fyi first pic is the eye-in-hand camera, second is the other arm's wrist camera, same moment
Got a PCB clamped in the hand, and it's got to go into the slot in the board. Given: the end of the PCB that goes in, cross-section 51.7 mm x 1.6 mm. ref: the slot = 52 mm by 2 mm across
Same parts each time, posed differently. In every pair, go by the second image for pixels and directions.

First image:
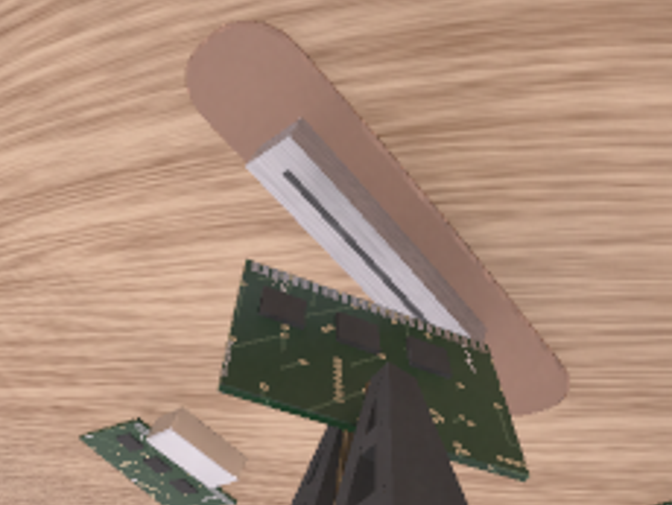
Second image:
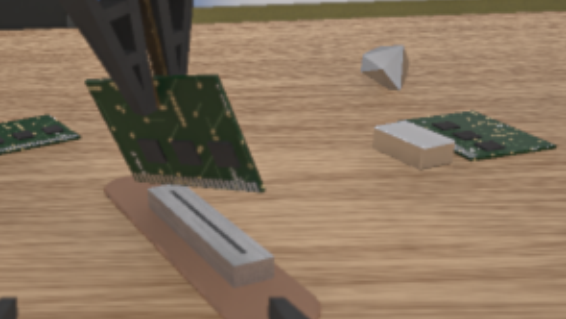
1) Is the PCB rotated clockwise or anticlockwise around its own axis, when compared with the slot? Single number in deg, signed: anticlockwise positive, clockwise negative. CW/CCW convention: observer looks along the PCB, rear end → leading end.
+27.4

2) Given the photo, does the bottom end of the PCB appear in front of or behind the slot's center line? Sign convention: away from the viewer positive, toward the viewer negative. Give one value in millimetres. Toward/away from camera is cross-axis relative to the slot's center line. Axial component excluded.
+2.2

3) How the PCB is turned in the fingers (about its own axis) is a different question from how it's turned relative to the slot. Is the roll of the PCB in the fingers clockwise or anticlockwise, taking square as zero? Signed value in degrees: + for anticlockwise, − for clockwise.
+12.9

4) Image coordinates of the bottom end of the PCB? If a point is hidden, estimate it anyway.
(196, 186)

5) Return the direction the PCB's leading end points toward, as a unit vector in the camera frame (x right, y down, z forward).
[0.40, 0.77, 0.50]

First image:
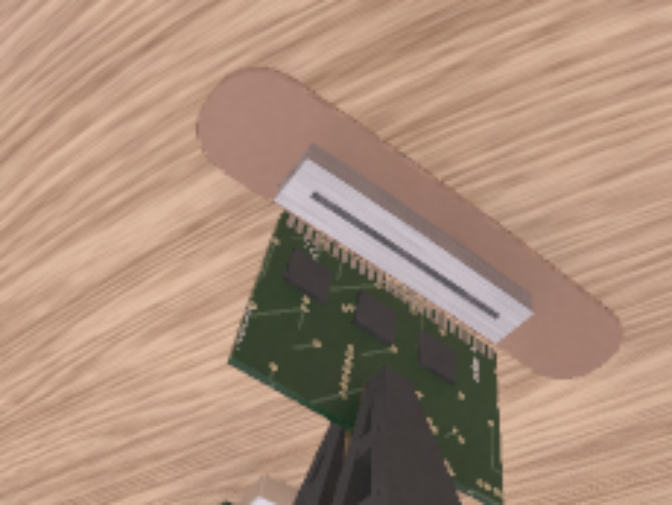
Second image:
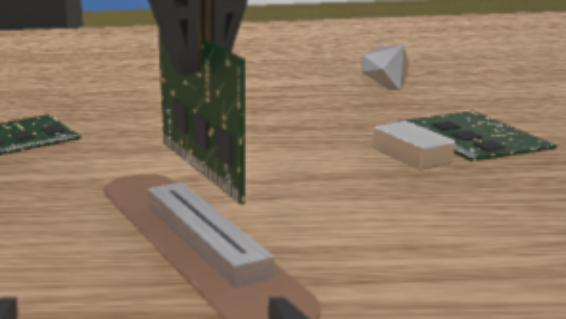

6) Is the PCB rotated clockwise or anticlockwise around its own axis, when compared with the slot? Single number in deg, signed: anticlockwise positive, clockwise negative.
0.0

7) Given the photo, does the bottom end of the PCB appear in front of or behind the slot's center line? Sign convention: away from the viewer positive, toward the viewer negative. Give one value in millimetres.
-7.7

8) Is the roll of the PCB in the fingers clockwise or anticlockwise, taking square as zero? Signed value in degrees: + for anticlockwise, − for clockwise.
0.0

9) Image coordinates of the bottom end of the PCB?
(200, 171)

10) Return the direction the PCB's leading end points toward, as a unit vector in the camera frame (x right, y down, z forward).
[0.05, 0.90, 0.42]
